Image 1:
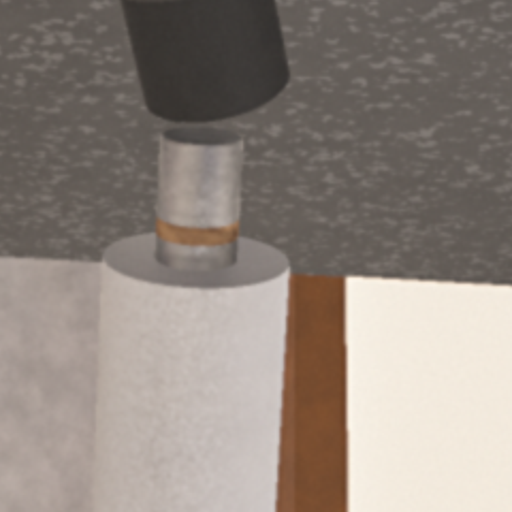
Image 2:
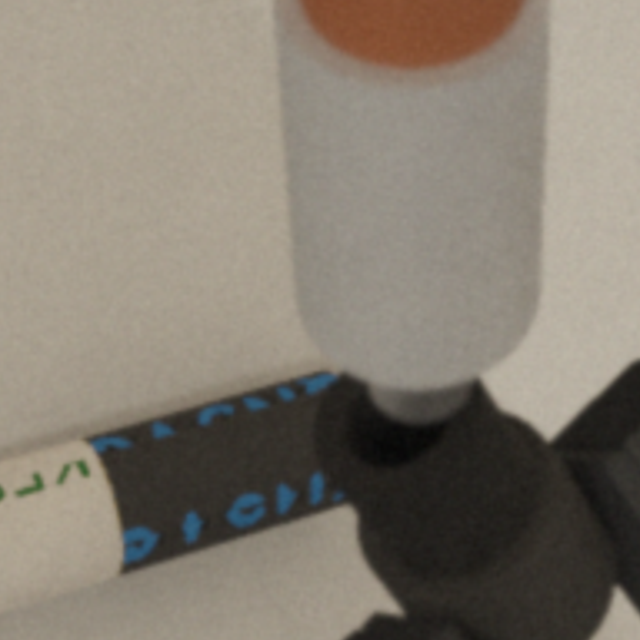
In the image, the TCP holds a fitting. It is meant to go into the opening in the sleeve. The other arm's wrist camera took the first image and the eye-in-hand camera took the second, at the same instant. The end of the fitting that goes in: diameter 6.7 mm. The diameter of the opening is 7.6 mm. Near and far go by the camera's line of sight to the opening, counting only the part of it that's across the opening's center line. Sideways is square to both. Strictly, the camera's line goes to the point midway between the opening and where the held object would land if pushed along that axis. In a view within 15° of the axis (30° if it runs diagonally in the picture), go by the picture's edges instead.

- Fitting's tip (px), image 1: (201, 135)
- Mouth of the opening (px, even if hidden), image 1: (217, 86)
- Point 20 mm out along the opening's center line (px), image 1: (262, 292)
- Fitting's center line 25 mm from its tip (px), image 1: (187, 431)
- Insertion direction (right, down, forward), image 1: [-0.19, -0.89, -0.41]
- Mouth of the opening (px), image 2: (396, 415)
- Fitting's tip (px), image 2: (420, 381)
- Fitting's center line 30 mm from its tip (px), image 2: (414, 75)
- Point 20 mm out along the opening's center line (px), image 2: (275, 242)
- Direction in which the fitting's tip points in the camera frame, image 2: [0.00, 0.70, 0.72]
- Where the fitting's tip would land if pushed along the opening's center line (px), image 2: (436, 406)
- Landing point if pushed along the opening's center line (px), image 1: (194, 102)
